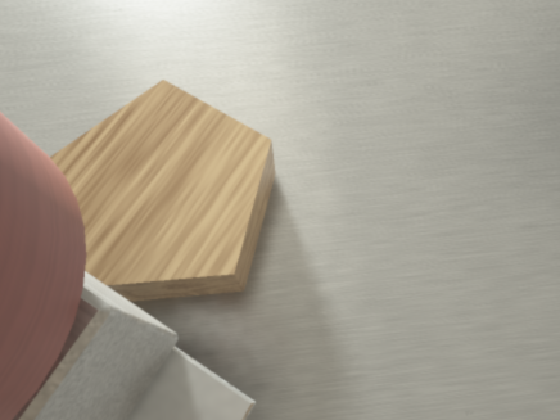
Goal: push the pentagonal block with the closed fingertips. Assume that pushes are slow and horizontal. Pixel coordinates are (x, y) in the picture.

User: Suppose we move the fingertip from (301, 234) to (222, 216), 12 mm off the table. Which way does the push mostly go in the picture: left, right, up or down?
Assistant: left

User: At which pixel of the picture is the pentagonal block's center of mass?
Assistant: (171, 197)

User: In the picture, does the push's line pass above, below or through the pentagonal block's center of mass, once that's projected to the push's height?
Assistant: Through it

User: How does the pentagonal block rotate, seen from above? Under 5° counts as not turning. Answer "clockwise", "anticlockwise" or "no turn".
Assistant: no turn
